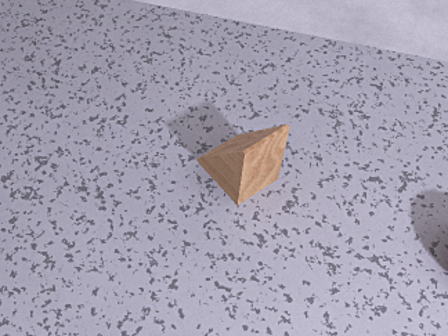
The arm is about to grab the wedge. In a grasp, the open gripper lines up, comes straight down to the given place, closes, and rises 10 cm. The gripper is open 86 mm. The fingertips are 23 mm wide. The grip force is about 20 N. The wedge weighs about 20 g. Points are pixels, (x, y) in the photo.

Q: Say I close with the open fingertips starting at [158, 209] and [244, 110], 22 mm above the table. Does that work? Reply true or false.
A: false
